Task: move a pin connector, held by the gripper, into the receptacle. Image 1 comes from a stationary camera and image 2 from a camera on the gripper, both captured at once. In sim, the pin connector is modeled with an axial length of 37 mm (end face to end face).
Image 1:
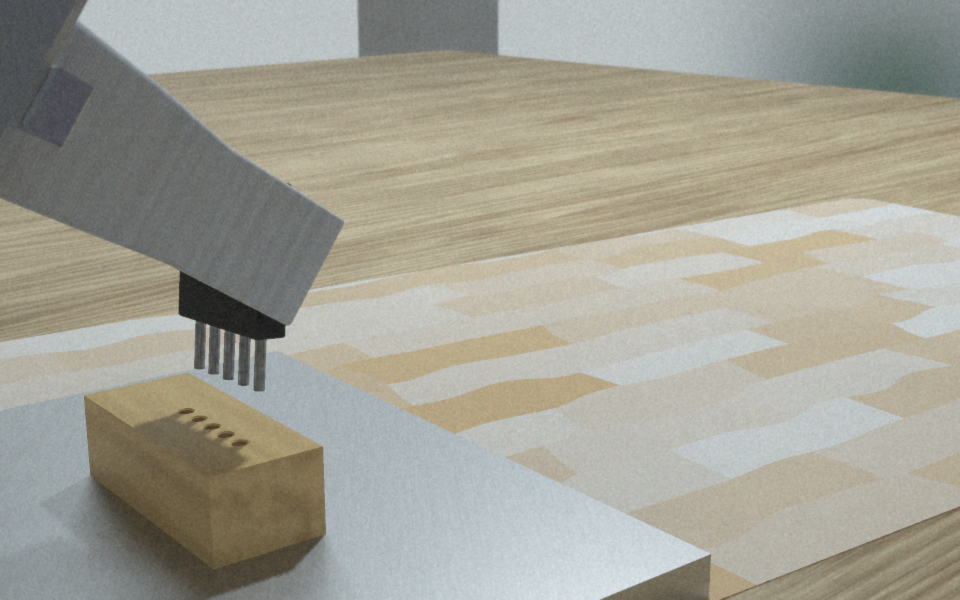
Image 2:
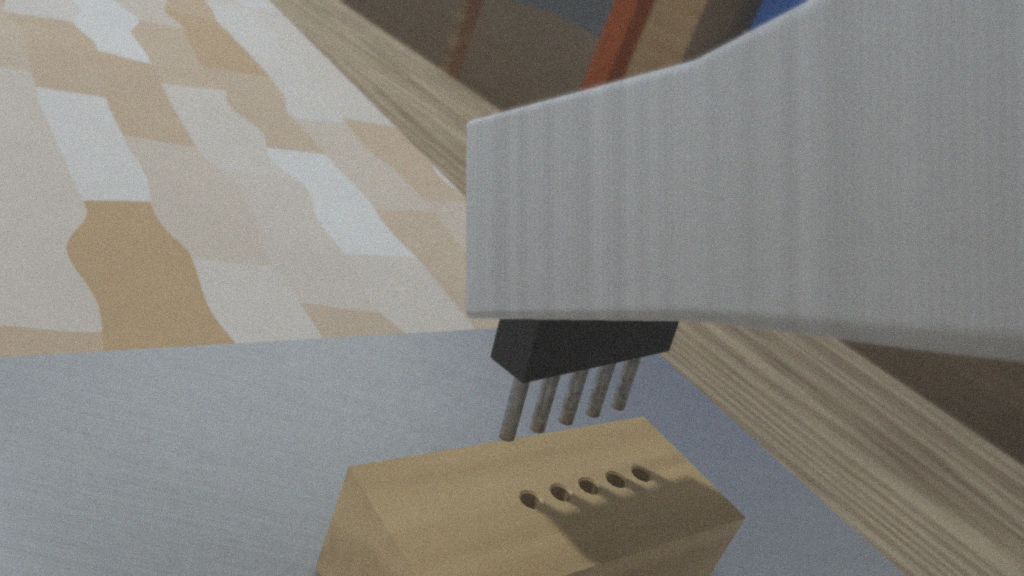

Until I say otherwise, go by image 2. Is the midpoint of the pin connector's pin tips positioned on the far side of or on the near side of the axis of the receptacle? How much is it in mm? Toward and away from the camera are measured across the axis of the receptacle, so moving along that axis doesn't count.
0 mm
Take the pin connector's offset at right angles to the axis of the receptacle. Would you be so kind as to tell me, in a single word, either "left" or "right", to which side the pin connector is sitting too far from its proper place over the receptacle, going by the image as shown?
left
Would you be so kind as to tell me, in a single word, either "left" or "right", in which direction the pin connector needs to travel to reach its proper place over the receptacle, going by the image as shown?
right
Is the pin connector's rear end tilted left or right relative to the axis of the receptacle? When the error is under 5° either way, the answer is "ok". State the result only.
left
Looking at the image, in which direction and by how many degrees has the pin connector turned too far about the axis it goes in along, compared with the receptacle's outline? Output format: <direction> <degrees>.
counterclockwise 4
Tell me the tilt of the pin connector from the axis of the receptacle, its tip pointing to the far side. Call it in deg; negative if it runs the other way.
-2
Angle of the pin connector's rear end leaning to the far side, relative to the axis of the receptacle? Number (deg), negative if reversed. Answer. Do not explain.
2
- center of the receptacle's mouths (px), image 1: [211, 426]
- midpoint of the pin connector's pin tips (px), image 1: [228, 379]
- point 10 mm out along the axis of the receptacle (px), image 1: [208, 373]
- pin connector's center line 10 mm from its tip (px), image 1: [230, 325]
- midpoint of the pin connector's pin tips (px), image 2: [565, 421]
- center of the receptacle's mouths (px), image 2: [589, 485]
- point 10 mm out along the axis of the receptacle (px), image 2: [619, 427]
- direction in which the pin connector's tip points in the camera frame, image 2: [-0.23, 0.90, 0.38]
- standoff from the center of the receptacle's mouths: 7 mm
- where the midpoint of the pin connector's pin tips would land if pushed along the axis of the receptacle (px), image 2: [546, 461]
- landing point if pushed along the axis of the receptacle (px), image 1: [230, 414]
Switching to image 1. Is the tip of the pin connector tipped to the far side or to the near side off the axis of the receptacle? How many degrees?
near side, 6°
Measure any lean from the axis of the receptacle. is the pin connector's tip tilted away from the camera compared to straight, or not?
no
